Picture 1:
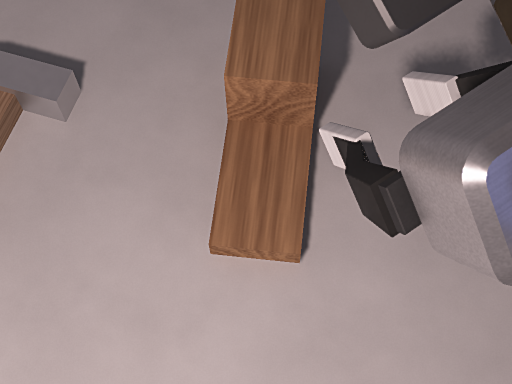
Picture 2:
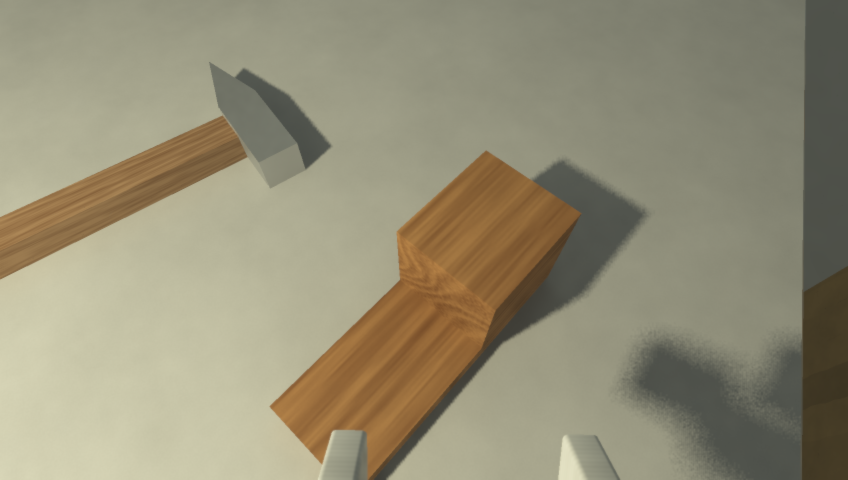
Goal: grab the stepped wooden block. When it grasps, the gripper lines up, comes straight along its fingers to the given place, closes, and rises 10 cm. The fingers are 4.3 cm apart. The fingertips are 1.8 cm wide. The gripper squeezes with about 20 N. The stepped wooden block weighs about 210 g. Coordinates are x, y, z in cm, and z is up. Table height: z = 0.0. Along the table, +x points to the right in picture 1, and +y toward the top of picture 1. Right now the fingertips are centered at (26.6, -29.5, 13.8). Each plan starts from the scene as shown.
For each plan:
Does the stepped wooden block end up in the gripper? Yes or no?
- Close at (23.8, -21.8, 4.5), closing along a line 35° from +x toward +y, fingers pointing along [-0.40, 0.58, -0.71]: No
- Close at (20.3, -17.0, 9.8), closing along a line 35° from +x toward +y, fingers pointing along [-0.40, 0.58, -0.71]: No
